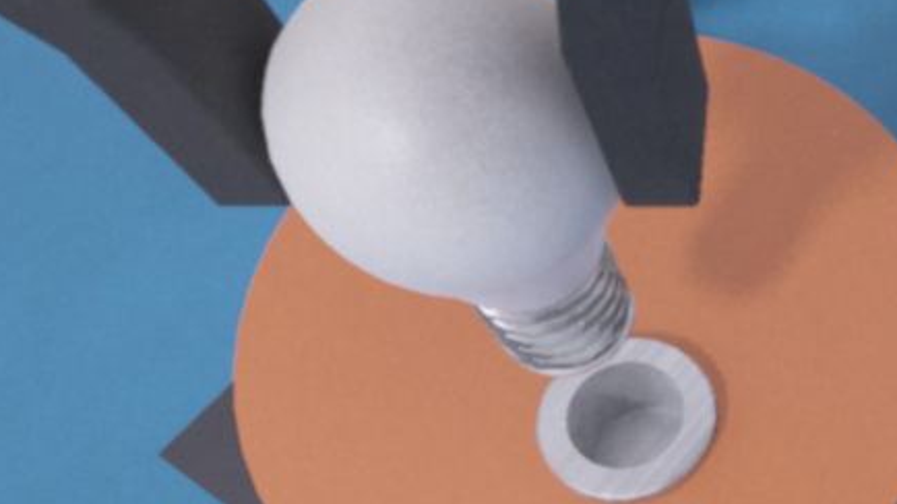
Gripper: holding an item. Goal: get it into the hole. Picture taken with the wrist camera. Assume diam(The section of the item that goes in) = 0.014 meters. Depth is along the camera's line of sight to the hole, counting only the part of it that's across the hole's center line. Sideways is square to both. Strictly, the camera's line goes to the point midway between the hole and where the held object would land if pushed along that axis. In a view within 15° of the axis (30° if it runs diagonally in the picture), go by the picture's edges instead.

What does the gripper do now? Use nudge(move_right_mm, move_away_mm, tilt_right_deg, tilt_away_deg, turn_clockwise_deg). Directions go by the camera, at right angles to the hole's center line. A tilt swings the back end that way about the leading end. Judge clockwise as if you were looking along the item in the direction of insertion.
nudge(0.1, -0.1, 0, 0, 0)

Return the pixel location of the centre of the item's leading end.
[568, 319]

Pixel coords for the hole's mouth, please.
[625, 414]

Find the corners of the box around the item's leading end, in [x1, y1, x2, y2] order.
[501, 263, 634, 378]

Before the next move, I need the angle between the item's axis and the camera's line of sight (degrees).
33

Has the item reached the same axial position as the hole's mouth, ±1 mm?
No

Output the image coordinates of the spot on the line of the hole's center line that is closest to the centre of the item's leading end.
[569, 319]

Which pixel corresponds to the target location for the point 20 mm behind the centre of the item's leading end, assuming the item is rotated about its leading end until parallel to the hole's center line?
[501, 205]

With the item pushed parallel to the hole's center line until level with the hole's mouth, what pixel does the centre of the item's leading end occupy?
[624, 413]

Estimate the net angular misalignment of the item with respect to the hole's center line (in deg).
0
